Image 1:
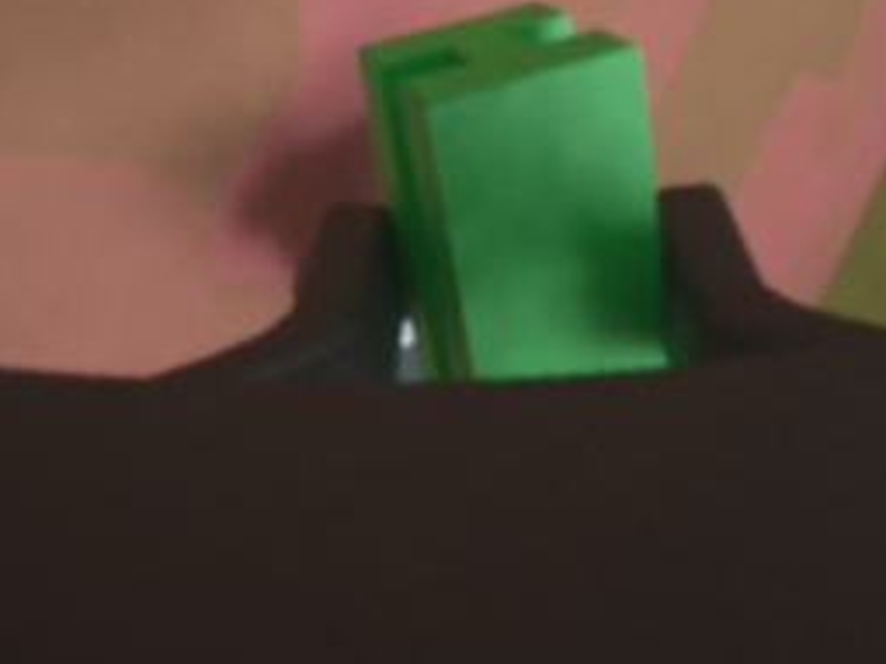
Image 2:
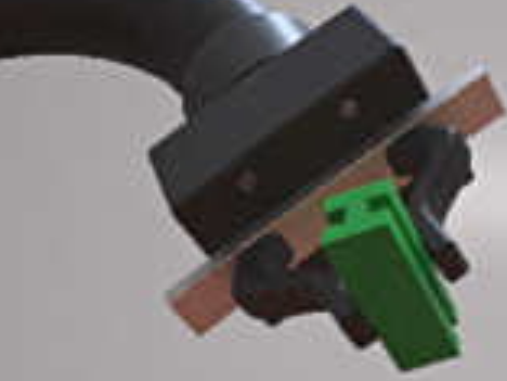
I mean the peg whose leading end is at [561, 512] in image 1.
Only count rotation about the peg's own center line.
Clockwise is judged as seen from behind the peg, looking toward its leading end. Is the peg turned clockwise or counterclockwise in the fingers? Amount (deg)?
Counterclockwise, 24°

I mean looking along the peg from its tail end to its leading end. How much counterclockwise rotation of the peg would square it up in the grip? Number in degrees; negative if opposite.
-24

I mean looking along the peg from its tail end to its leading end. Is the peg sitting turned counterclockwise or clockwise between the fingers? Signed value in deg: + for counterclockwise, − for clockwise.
24
